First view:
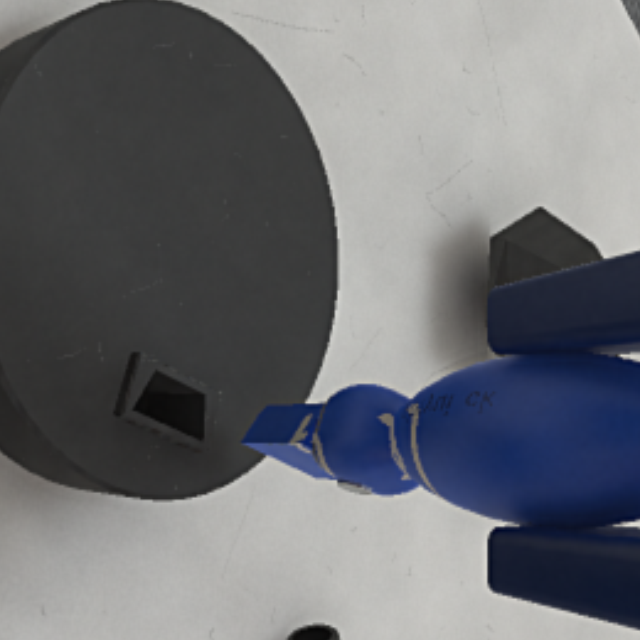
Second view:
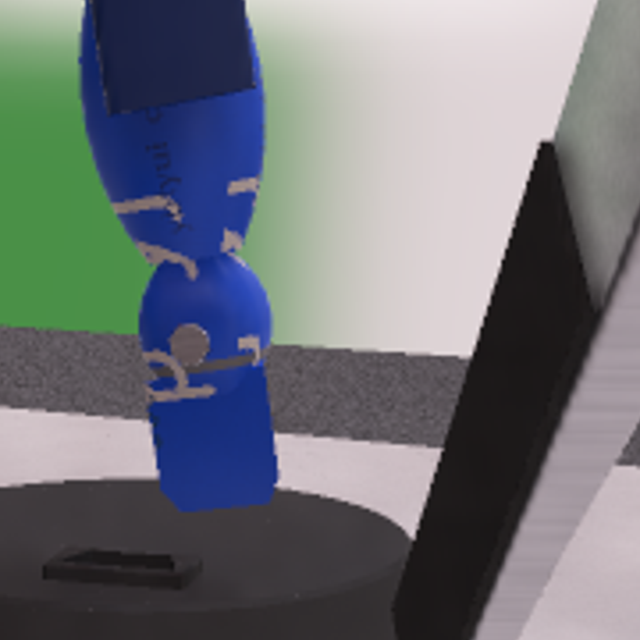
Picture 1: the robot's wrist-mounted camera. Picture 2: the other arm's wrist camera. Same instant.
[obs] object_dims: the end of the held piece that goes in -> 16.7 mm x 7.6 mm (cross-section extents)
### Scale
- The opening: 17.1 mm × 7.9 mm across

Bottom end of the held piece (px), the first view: (273, 440)
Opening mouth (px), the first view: (175, 404)
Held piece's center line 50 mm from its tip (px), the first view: (522, 440)
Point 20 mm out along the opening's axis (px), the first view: (263, 408)
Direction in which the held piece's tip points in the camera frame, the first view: [-0.48, 0.00, 0.88]
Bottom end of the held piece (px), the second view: (230, 503)
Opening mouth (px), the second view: (123, 559)
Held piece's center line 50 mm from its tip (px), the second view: (176, 124)
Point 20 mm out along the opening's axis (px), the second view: (124, 417)
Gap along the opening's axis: 9.1 mm
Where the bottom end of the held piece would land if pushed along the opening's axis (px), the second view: (229, 568)
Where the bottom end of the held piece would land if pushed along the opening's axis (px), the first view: (234, 437)
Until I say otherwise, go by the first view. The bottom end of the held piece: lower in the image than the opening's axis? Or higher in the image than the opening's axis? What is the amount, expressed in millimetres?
Lower, 5.0 mm
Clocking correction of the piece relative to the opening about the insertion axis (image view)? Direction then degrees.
CCW 3 deg
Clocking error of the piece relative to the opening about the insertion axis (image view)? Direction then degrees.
CW 3 deg
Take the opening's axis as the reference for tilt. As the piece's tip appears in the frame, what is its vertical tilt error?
Tip tilted down
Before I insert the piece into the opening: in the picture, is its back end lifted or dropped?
Lifted
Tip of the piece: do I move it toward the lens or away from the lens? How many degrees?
Toward the lens, 10°
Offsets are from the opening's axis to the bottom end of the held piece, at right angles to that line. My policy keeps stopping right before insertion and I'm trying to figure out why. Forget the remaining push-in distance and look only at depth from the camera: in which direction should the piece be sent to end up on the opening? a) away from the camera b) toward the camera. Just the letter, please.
b
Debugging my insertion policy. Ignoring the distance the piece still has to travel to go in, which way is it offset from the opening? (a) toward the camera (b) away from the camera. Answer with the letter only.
b
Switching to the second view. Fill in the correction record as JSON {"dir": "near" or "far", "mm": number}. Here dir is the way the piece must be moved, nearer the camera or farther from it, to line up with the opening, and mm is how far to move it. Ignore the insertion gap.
{"dir": "far", "mm": 4.7}
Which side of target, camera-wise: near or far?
Near.
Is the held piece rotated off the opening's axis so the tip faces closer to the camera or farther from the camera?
Closer
